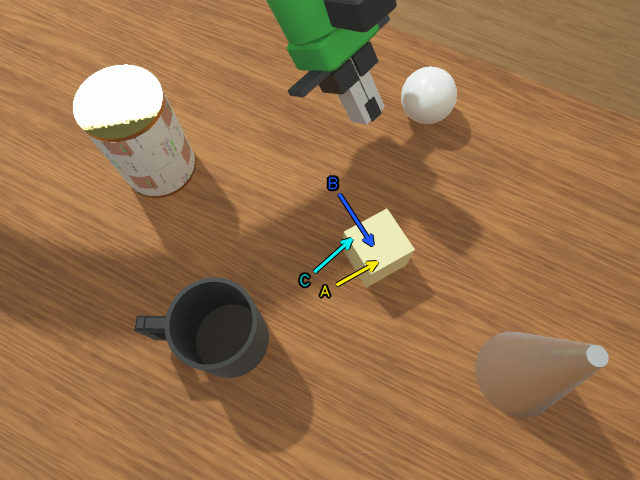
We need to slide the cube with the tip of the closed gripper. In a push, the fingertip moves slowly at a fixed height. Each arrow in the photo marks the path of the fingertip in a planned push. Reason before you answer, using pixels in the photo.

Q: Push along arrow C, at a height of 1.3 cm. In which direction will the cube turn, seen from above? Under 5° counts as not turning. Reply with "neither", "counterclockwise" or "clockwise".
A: Center of mass: (376, 249)
Path: (315, 271) to (350, 239)
Looking along the push, its line passes 2.5 cm left of the center of mass.
Pushing on the left turns it clockwise.
Answer: clockwise
